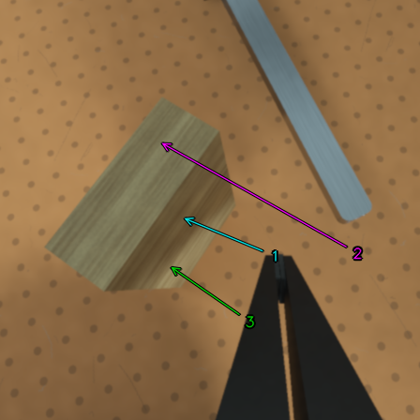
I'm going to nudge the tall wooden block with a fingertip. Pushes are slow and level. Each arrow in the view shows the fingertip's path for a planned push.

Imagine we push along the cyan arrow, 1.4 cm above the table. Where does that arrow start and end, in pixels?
From (262, 250) to (185, 218)

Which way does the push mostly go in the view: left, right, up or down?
left

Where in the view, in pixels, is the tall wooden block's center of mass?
(174, 218)

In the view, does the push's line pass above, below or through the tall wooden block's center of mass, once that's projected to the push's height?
Above it

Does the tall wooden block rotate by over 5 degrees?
Yes.
